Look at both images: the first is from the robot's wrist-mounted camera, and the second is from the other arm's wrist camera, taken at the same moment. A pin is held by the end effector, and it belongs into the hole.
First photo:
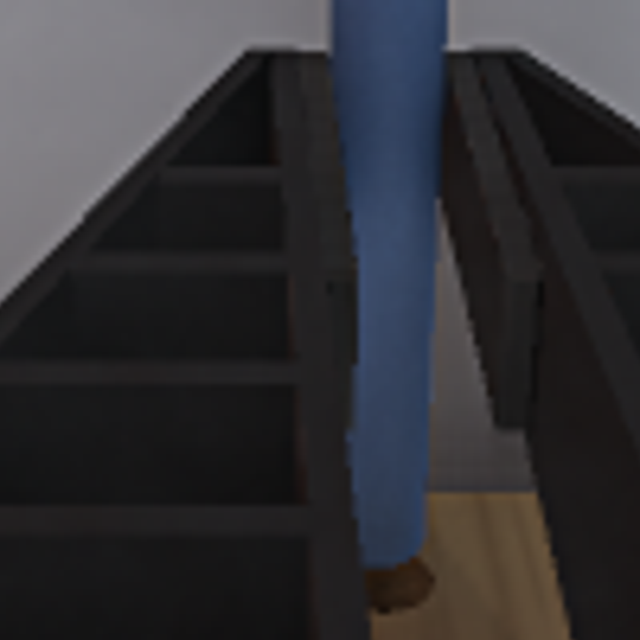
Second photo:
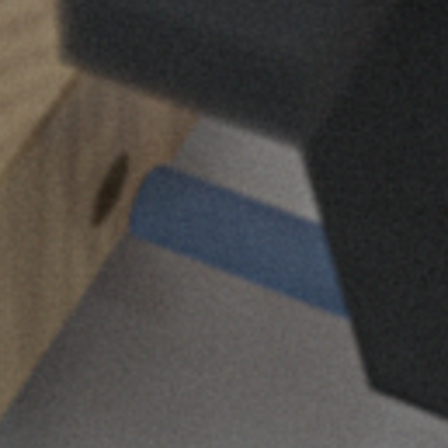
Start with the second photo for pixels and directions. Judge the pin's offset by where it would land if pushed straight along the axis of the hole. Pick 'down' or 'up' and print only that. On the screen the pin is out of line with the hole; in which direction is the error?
up

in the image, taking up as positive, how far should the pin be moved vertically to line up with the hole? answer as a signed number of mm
-0.6 mm
